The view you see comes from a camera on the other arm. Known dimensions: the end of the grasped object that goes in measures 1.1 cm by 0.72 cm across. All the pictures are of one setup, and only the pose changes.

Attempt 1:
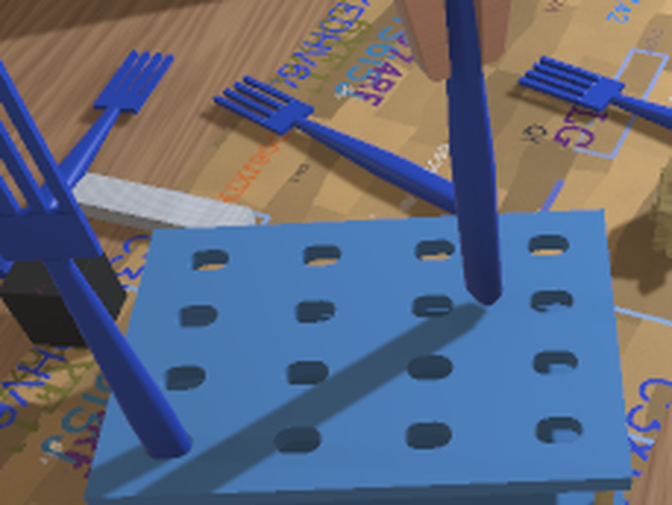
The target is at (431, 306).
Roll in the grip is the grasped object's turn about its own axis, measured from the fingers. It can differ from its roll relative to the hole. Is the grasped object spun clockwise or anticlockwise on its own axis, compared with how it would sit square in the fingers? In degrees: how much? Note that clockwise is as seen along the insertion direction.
20 degrees anticlockwise
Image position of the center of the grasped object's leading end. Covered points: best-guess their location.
(484, 297)
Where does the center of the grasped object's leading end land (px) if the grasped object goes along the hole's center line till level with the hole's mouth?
(485, 303)

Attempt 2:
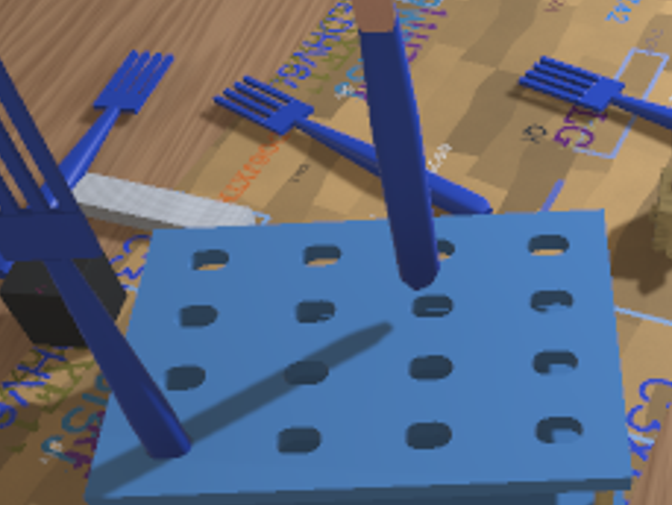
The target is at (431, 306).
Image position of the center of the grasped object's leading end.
(421, 282)
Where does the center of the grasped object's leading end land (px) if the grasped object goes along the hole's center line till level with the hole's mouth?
(425, 306)

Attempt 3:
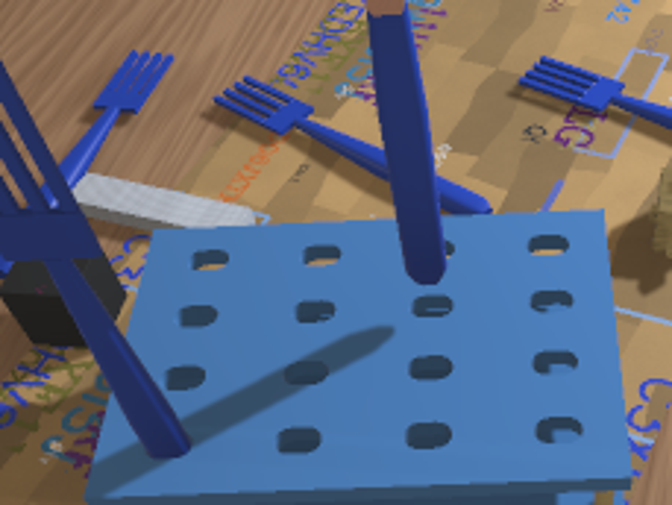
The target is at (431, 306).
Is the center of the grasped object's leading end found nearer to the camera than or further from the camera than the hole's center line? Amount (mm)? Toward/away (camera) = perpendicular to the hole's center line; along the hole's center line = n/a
0 mm
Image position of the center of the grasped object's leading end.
(427, 279)
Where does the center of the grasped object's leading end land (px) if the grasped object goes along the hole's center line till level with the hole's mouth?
(431, 306)

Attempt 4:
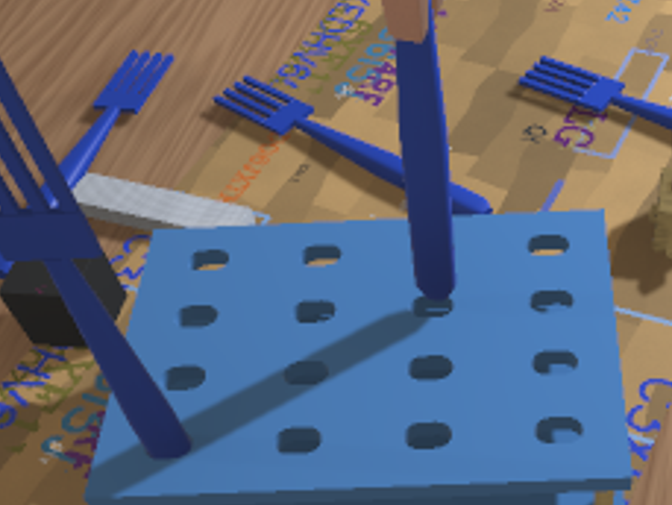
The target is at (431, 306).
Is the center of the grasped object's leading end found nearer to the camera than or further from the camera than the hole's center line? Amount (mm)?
0 mm
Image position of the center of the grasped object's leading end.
(436, 294)
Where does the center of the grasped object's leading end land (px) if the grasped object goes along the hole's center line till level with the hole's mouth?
(437, 304)

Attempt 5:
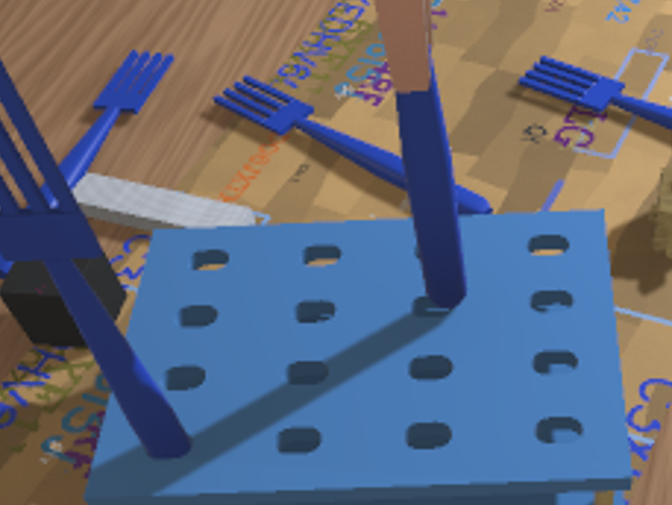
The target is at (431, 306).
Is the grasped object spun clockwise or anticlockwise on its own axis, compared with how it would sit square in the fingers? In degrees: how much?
5 degrees anticlockwise
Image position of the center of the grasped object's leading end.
(448, 302)
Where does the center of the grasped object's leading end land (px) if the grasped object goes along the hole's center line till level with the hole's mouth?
(448, 305)

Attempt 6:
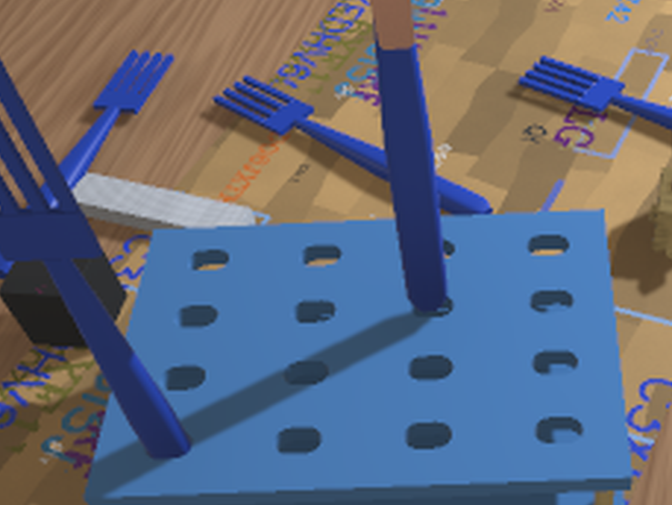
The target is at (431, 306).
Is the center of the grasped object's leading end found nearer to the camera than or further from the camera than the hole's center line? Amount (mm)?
2 mm nearer
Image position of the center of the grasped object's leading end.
(429, 306)
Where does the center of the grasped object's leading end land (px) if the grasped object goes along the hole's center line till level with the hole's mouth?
(429, 311)

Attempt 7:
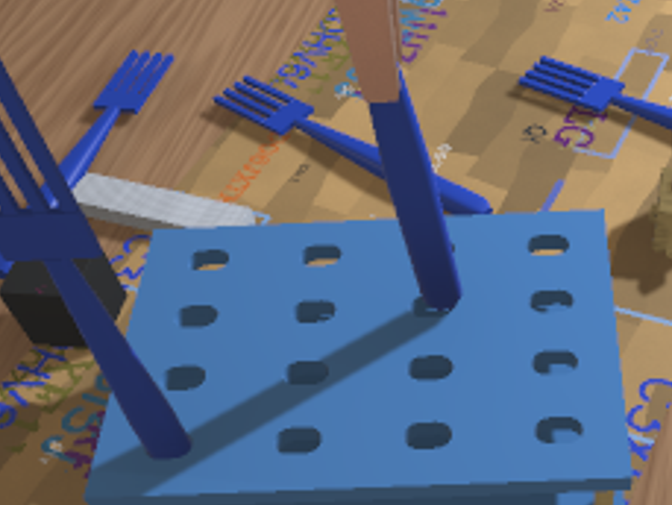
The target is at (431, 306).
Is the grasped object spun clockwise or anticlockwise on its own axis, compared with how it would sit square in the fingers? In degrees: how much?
0 degrees
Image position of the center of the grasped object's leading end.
(444, 303)
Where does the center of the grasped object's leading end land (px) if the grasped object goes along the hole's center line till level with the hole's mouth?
(444, 305)

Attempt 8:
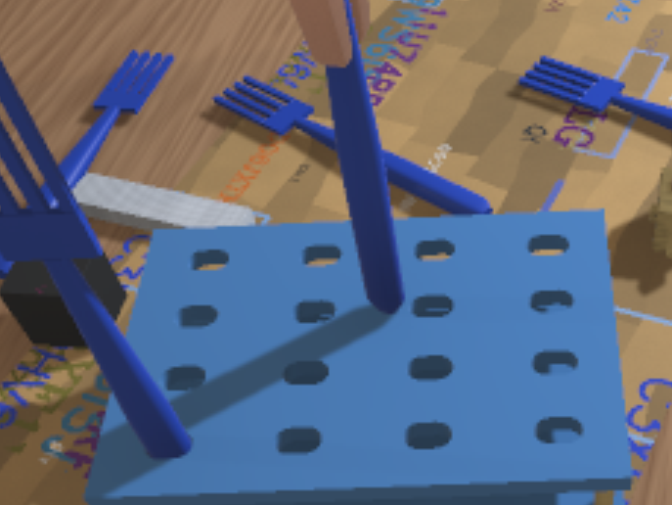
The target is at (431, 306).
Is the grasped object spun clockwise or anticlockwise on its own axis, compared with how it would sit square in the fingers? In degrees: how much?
11 degrees clockwise
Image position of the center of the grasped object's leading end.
(387, 307)
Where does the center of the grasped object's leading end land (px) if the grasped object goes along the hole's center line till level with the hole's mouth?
(387, 307)
